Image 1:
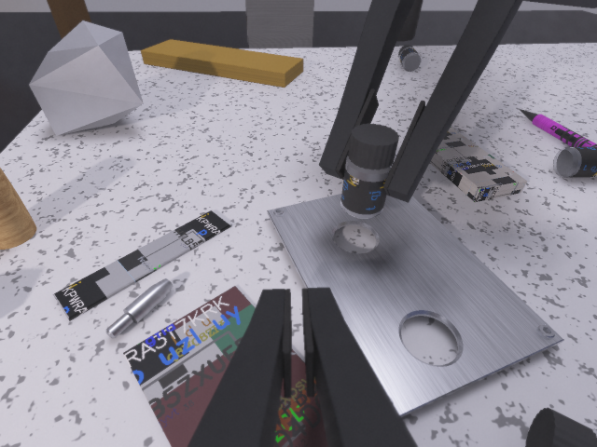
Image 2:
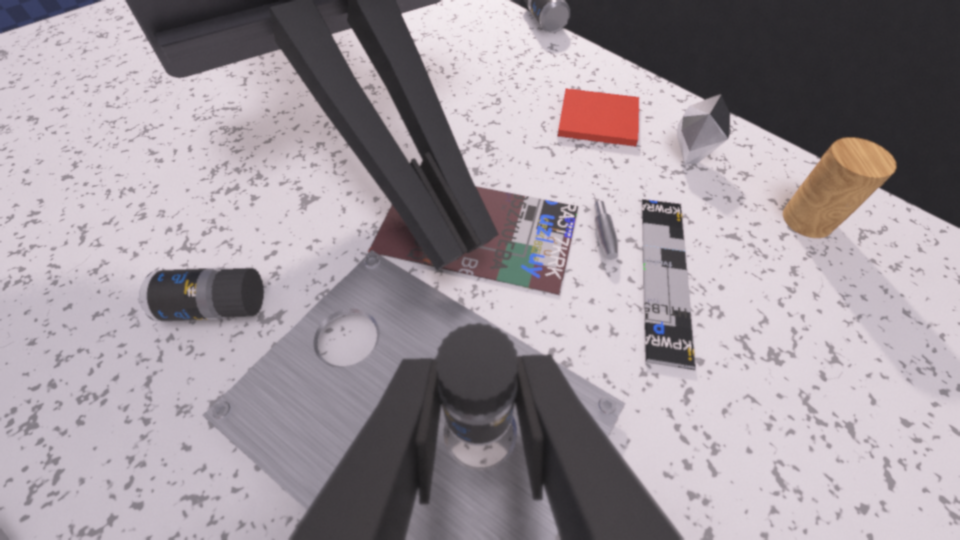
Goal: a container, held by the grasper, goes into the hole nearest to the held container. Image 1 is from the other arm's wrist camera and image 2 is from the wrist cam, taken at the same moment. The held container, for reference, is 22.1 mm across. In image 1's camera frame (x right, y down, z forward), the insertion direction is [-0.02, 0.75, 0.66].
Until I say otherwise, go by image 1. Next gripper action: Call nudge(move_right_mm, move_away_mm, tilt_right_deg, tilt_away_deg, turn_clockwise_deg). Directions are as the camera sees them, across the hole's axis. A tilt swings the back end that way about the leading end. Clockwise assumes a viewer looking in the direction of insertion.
nudge(-0.4, 0.2, 0, 0, 0)
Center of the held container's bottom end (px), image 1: (361, 207)
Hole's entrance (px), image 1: (355, 236)
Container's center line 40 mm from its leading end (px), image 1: (374, 138)
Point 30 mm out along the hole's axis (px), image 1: (363, 193)
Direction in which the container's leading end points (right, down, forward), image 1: [-0.03, 0.75, 0.67]
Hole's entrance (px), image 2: (480, 430)
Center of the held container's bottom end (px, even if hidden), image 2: (478, 412)
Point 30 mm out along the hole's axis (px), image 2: (479, 403)
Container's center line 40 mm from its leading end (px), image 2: (477, 363)
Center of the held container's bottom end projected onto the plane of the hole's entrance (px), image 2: (479, 430)
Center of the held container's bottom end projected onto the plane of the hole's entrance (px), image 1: (355, 236)
